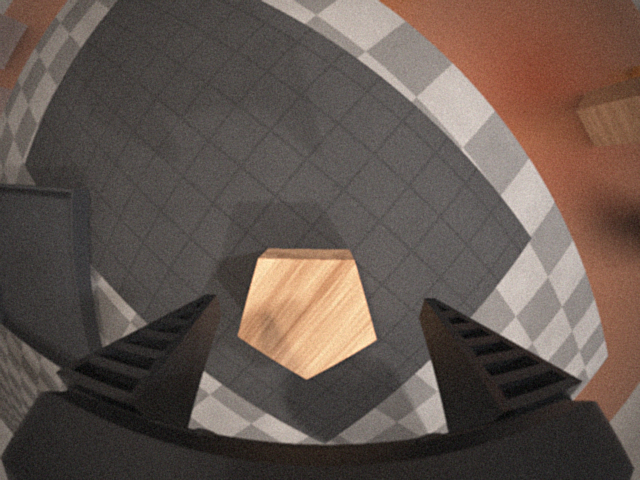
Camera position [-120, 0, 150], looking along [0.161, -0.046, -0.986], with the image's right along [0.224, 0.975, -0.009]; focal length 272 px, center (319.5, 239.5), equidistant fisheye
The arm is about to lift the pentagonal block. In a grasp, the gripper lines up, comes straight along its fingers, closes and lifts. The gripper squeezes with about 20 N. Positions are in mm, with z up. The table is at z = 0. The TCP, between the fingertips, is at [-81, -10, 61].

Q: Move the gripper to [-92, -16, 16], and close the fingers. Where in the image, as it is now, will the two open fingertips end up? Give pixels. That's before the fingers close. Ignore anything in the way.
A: [232, 254] and [378, 256]

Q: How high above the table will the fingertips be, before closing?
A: 16 mm

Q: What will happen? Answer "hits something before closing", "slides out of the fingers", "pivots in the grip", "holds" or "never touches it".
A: holds

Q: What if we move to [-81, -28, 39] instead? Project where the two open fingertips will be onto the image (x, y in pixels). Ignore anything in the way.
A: [202, 292] and [366, 298]

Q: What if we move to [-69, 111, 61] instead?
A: [520, 262] and [605, 259]
